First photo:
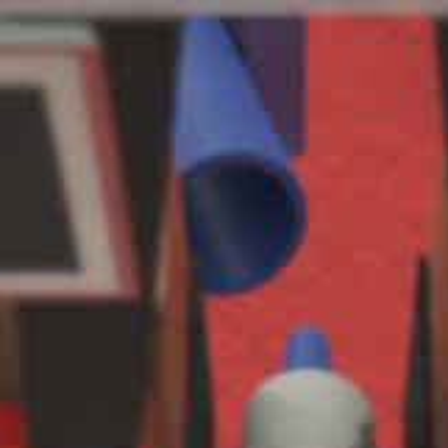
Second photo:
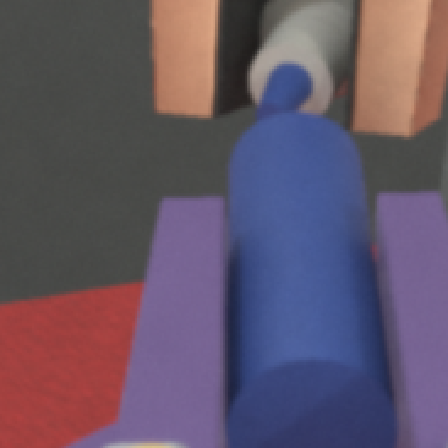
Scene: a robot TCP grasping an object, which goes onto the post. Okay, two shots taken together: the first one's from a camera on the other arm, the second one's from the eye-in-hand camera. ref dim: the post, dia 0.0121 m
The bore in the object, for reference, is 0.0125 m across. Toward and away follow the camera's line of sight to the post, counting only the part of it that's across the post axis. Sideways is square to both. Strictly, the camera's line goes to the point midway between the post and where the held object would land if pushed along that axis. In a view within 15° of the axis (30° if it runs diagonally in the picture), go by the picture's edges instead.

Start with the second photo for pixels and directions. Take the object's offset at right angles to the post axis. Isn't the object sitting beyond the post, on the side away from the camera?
No

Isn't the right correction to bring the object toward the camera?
No

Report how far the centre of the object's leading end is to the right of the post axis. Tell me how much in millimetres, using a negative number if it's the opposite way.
5.8

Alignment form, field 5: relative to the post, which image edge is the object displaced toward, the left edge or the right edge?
Right edge

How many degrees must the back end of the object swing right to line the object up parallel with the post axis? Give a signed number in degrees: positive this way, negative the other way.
-13

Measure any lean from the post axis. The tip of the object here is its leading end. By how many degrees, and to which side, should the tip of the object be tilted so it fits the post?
13° to the right

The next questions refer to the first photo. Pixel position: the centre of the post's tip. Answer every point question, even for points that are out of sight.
(307, 343)

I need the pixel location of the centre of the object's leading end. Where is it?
(231, 228)

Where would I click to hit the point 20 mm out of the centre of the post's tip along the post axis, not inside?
(306, 209)

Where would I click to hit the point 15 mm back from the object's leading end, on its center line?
(195, 142)

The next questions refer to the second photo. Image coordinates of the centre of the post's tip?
(270, 116)

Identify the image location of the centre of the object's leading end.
(295, 171)

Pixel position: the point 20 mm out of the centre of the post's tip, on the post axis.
(226, 186)

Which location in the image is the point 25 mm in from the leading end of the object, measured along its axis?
(302, 279)

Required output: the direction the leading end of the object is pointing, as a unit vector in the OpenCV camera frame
[-0.03, -0.51, 0.86]

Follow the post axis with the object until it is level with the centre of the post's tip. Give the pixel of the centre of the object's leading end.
(326, 116)

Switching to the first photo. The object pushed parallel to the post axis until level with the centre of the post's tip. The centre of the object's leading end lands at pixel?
(226, 337)
